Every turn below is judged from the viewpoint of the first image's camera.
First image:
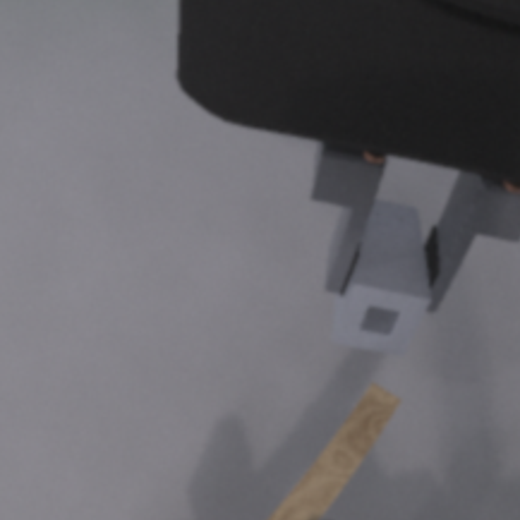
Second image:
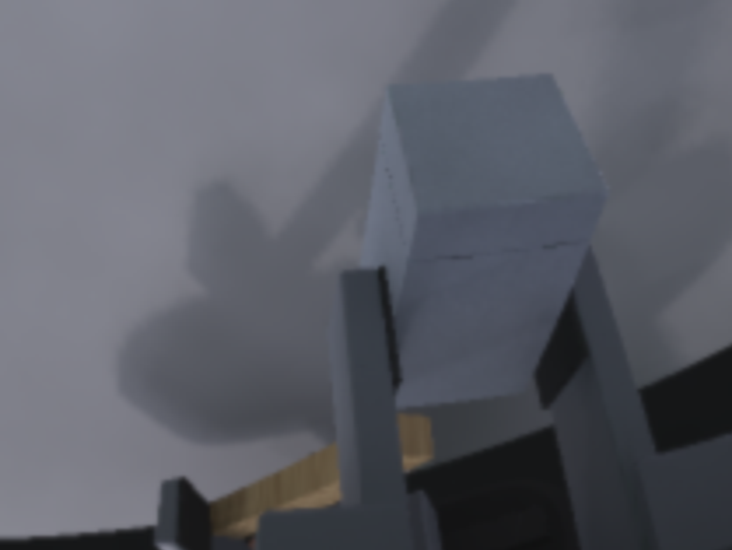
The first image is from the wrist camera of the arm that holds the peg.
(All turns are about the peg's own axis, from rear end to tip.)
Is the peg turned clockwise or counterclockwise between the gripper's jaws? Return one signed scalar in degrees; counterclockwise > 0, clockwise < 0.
10
